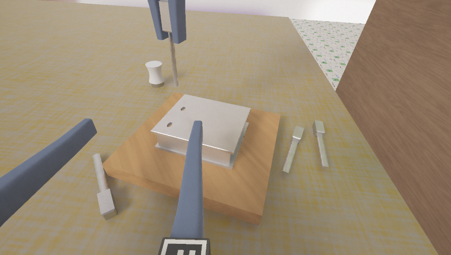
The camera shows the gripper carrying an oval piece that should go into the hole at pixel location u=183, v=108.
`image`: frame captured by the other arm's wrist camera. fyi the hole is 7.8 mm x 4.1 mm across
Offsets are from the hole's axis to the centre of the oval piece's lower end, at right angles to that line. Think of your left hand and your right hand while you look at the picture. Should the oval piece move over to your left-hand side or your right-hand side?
It should move over to the right-hand side.
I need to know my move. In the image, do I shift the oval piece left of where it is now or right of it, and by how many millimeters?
Right of it, 4.1 mm
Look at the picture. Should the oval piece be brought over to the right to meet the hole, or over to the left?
right
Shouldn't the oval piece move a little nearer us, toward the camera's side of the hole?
Yes
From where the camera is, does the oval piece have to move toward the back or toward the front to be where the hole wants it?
front
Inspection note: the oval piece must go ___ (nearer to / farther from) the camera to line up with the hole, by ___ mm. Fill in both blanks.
Nearer to, 9.1 mm
